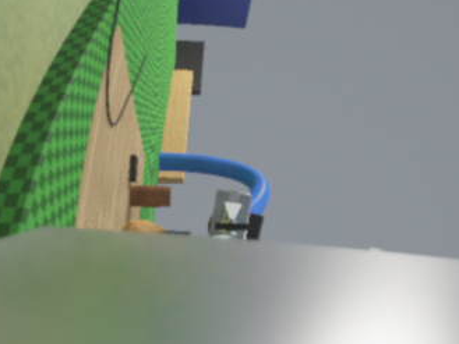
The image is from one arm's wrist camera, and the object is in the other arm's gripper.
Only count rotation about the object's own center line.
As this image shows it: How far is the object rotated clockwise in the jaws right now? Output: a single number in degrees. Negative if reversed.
-8
